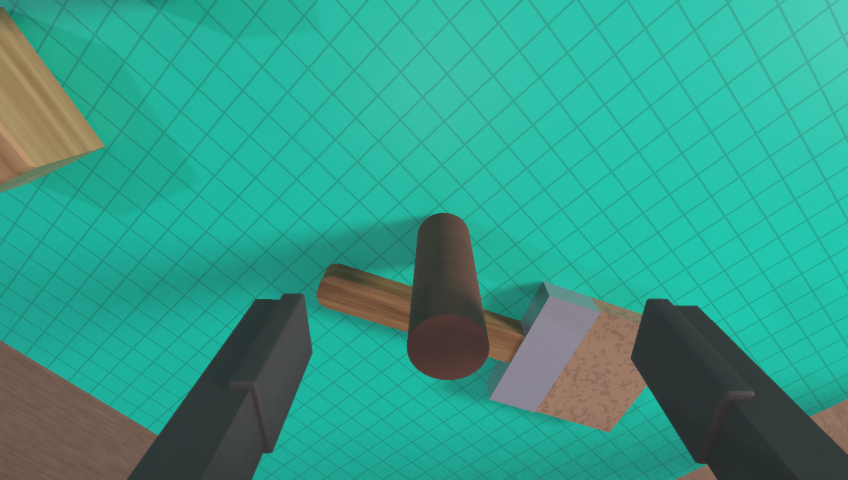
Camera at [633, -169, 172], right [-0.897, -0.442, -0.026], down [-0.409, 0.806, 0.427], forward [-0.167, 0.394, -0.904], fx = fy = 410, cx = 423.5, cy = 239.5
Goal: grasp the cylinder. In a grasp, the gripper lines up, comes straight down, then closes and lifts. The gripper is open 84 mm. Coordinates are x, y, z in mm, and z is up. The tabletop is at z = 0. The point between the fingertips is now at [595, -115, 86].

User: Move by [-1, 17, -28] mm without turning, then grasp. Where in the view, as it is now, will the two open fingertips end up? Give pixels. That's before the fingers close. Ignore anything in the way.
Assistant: [320, 311] and [570, 314]

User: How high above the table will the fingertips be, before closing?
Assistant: 57 mm

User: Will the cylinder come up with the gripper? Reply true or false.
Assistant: true

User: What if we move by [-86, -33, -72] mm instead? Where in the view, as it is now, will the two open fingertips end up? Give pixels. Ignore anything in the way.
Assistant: [575, 240] and [778, 242]

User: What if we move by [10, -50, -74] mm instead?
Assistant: [384, 93] and [613, 94]

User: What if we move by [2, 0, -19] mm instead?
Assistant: [320, 283] and [603, 287]

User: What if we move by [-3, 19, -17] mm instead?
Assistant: [312, 337] and [581, 342]

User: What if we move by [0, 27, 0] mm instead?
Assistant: [278, 392] and [575, 398]

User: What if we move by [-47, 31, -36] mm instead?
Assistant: [422, 370] and [641, 374]

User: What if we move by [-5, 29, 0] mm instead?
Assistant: [291, 401] and [585, 407]
